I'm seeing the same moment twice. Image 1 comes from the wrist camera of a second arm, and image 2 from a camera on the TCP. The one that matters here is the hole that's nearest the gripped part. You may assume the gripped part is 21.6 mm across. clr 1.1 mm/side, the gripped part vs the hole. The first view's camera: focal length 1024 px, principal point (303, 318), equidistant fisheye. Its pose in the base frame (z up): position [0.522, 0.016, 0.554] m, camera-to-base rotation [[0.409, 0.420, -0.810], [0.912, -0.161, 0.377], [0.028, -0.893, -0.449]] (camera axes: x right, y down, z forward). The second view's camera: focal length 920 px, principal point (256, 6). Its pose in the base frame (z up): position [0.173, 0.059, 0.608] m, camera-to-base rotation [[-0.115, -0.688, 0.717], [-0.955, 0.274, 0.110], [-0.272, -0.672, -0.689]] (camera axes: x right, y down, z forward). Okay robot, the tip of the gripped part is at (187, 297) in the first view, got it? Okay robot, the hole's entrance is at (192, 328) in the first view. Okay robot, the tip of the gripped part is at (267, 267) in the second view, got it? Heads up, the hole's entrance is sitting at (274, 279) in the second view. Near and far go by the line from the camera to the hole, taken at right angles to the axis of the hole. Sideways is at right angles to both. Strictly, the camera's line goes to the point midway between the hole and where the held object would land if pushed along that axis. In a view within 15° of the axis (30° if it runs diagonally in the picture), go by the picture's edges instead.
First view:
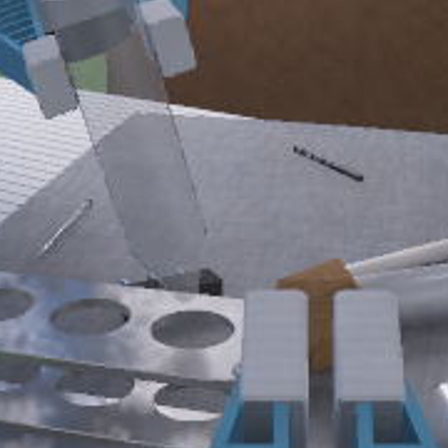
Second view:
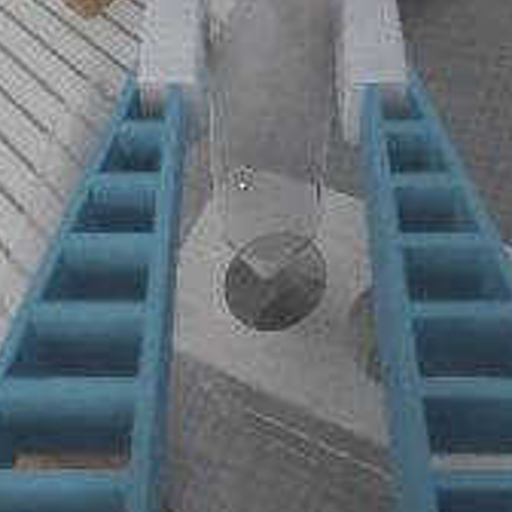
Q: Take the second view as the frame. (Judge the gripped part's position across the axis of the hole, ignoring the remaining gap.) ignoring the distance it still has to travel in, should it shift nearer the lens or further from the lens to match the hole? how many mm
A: further from the lens, 1.9 mm
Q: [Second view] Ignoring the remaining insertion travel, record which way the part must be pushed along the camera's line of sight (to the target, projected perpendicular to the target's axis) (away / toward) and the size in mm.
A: Away, 1.9 mm
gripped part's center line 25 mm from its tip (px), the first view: (162, 220)
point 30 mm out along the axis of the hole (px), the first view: (190, 229)
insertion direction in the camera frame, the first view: [-0.03, 0.89, 0.45]
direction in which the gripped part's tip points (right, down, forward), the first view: [0.21, 0.80, 0.56]
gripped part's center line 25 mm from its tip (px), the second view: (268, 196)
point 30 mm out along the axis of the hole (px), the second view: (236, 209)
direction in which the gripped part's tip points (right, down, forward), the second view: [0.00, 0.74, 0.67]
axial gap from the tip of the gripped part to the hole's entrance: 9.1 mm
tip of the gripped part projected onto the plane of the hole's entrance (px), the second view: (278, 286)
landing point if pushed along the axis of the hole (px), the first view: (188, 326)
